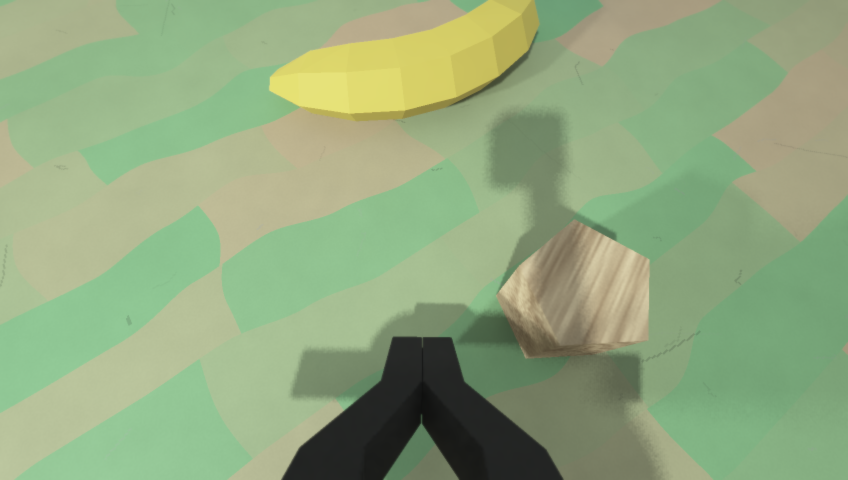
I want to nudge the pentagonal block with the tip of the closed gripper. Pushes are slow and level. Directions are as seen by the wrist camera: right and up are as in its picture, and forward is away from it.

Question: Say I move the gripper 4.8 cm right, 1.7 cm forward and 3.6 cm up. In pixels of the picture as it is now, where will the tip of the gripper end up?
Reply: [550, 246]

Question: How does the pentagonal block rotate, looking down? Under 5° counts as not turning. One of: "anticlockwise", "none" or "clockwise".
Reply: clockwise

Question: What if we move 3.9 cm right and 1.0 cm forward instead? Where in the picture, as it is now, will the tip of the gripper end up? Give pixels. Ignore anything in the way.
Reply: [532, 348]

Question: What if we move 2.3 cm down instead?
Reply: [421, 427]
